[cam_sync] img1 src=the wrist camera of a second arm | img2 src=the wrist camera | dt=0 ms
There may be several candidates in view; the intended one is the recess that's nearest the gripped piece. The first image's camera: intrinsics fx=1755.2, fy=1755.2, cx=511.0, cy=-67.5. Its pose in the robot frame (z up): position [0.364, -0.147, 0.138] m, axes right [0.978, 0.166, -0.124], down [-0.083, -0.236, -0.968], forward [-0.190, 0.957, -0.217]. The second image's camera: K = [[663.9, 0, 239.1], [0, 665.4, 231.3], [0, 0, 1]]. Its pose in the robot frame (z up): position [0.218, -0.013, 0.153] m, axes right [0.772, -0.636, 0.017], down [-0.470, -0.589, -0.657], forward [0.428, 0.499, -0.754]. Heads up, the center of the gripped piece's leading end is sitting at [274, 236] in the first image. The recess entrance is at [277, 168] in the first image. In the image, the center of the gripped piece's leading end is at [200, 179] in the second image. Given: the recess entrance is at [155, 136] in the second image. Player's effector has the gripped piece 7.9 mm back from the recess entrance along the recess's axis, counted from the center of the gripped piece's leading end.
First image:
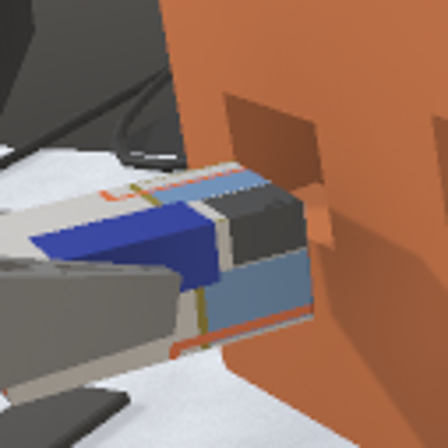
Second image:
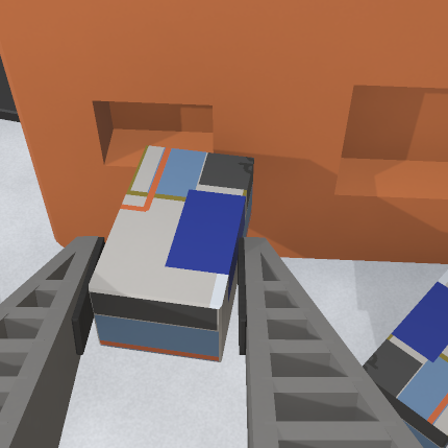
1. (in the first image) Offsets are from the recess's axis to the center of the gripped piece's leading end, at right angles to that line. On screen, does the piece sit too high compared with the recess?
No

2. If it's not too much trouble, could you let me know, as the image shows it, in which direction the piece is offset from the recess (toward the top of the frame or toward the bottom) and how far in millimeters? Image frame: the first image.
Toward the bottom of the frame, 9.0 mm

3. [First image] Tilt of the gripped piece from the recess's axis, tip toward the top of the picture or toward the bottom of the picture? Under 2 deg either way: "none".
down

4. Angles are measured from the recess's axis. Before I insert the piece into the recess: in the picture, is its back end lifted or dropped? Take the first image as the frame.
Lifted

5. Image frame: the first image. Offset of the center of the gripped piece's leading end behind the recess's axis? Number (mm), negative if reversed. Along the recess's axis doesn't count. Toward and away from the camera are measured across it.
-8.0

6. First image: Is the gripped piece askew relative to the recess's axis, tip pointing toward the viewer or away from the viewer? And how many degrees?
4 deg toward

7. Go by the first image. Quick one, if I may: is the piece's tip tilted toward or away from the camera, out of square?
Toward
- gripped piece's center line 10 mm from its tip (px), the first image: [208, 253]
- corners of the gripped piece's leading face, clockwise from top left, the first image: [237, 163], [304, 202], [314, 313], [247, 267]
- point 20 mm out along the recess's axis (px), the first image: [156, 212]
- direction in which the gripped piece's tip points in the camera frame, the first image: [0.85, -0.15, 0.51]
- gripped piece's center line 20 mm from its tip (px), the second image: [182, 242]
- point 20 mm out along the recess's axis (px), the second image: [143, 200]
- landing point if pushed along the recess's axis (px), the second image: [203, 156]
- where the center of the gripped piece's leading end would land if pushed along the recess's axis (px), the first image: [321, 217]
